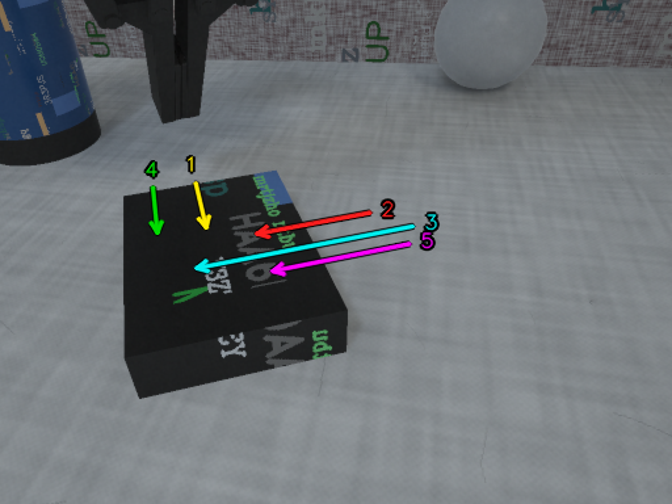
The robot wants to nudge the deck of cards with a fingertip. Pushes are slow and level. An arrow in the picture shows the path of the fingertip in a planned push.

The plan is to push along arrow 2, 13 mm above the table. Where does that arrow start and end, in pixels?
From [369, 212] to [257, 233]

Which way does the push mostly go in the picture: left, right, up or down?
left

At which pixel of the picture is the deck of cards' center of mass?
[220, 263]

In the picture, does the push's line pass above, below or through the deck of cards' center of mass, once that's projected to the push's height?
Above it

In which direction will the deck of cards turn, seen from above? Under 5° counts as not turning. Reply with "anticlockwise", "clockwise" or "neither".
anticlockwise
